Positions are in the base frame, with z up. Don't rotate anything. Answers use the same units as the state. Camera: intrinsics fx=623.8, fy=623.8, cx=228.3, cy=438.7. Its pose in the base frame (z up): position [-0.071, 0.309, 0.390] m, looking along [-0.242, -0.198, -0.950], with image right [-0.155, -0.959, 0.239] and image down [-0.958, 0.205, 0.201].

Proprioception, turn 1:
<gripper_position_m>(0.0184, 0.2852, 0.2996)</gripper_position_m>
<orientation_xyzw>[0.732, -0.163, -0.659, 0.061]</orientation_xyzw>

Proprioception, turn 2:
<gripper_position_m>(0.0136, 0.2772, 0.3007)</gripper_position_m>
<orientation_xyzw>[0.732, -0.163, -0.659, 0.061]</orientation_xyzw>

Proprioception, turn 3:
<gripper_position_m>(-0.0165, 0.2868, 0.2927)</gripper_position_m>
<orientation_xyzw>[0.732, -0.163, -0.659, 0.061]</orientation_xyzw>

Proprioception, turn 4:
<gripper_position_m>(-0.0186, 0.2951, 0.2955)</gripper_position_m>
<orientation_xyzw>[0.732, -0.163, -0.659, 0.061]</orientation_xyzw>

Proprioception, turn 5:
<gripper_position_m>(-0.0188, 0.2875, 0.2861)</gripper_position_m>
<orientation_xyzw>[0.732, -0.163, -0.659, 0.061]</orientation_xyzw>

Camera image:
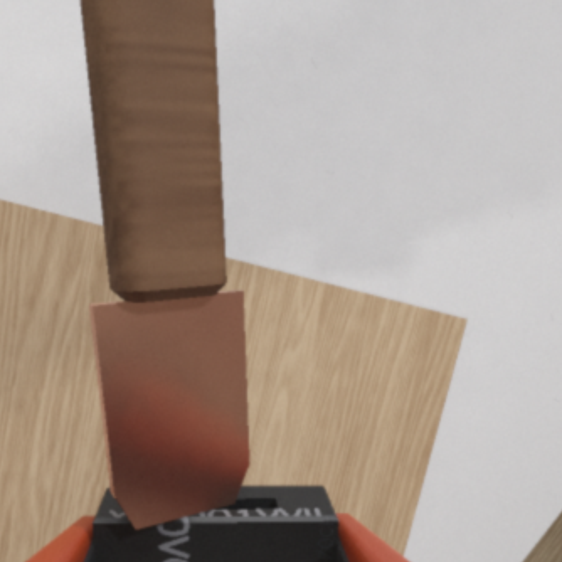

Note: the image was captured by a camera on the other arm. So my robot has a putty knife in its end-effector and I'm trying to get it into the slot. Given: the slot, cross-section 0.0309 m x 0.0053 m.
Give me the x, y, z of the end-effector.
(-0.0188, 0.2875, 0.2861)

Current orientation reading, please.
[0.732, -0.163, -0.659, 0.061]

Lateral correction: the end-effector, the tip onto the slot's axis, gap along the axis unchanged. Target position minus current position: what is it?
(0.0001, -0.0042, -0.0052)
